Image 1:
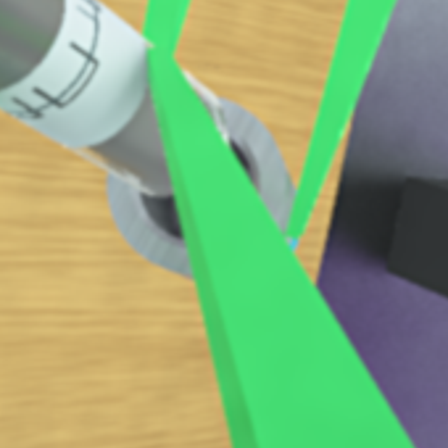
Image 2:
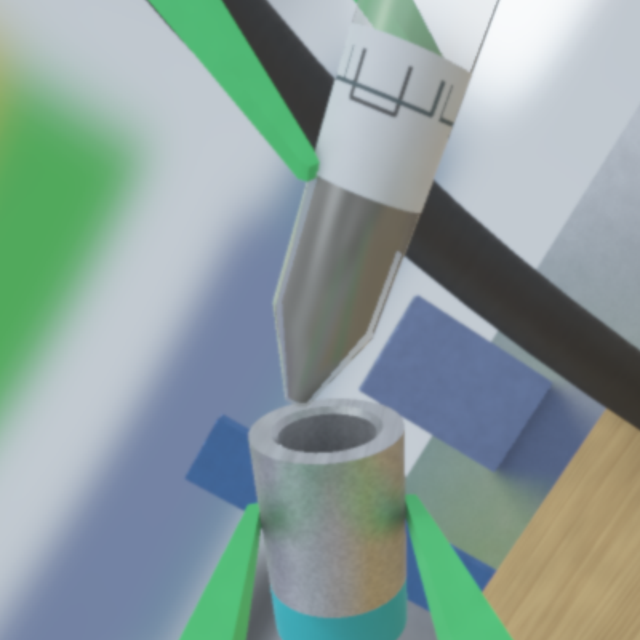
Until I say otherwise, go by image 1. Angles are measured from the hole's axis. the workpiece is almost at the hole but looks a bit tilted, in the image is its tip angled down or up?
its tip is angled down.
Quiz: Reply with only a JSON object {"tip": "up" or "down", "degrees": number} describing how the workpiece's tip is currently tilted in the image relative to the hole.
{"tip": "down", "degrees": 10}
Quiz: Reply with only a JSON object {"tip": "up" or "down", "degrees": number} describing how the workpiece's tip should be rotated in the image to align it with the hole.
{"tip": "up", "degrees": 10}
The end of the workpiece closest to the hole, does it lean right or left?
It leans right.
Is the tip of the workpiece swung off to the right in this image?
Yes.
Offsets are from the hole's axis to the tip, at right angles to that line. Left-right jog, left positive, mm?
7 mm
